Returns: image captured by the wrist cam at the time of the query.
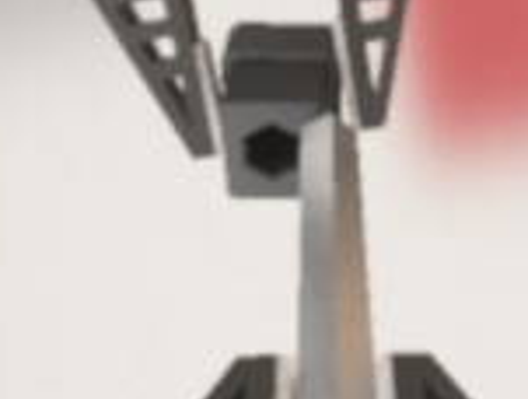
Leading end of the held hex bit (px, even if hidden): (329, 141)
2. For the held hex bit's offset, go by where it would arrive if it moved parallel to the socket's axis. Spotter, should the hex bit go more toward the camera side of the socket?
No
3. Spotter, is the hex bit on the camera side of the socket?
Yes
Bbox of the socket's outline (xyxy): [244, 126, 302, 178]
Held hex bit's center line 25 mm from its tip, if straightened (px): (318, 244)
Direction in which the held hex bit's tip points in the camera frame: [-0.02, -0.56, 0.83]
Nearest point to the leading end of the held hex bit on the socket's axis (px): (271, 164)
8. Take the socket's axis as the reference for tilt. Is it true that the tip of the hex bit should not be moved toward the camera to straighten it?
No
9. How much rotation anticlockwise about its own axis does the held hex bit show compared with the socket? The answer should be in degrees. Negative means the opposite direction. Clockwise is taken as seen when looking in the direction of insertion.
-5
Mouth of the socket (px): (273, 152)
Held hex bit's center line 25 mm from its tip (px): (330, 222)
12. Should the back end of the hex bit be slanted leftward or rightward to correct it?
It should be slanted leftward.
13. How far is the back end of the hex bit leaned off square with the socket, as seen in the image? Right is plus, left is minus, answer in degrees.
3°
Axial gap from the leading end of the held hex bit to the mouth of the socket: 3.2 mm
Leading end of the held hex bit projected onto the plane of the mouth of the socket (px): (330, 130)
